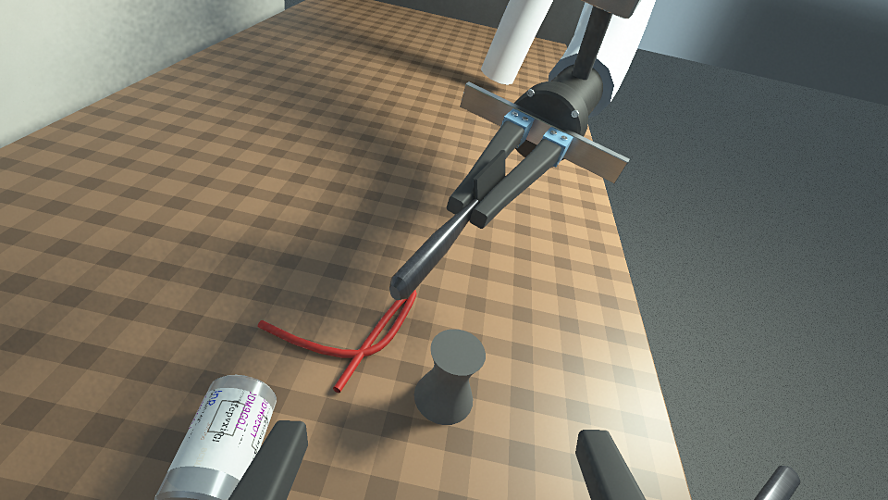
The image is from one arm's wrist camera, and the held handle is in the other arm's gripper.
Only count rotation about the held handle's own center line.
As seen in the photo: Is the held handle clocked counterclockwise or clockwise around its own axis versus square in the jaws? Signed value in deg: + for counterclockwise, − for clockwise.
20

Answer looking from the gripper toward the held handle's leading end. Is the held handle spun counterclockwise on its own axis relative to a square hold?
No
